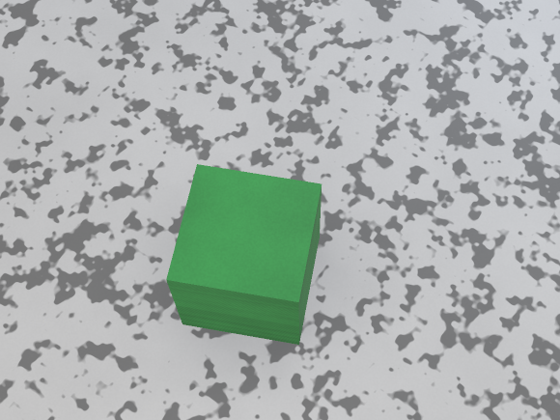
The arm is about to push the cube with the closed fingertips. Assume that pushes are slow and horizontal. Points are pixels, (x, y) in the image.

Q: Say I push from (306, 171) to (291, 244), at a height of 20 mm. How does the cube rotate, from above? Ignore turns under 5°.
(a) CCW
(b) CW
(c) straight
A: b
